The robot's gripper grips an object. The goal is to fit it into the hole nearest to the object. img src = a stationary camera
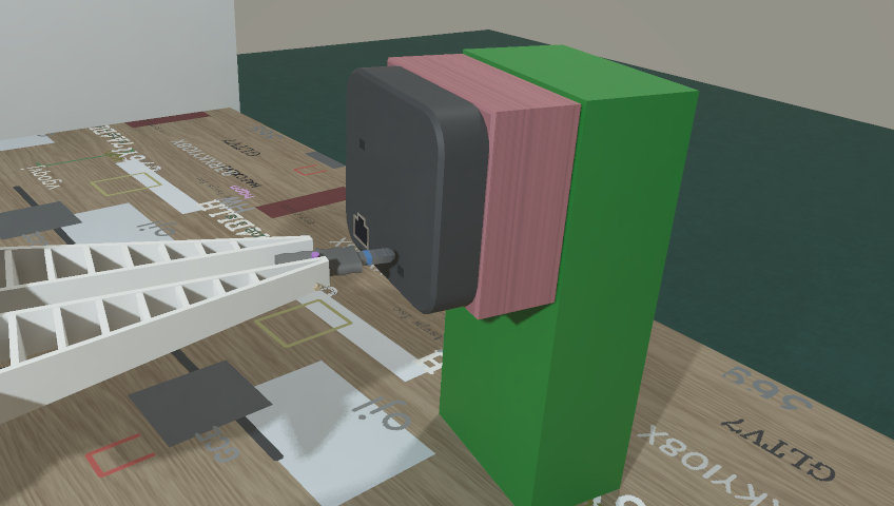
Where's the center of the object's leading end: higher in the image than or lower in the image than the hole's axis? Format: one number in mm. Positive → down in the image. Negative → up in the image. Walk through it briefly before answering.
Tip at (394, 254), hole at (400, 271)
Gap along the axis ≈ 2.1 mm
Pushed straight in, it lands at (399, 253)
Its miss has a component of 17.6 px up in the image
Scale that way ≈ 2.96 px/mm
Offset = 17.6 / 2.96 = 5.9 mm
=> -5.9

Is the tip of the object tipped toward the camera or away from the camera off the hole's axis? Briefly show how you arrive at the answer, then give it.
Tip at (394, 254)
20 mm back along its center line: (336, 261)
If it were straight, that would be at (337, 264)
The difference has a component of 1.4 px away from the camera
At about 1.0 px/mm, that's 1.4 / 1.0 = 1.4 mm
Its tail end leans asin(1.4 / 20) = 4° that way, so its tip points toward the camera
=> toward

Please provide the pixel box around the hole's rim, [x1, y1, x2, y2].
[397, 263, 403, 278]

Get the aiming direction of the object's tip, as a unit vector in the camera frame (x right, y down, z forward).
[0.92, -0.11, 0.39]
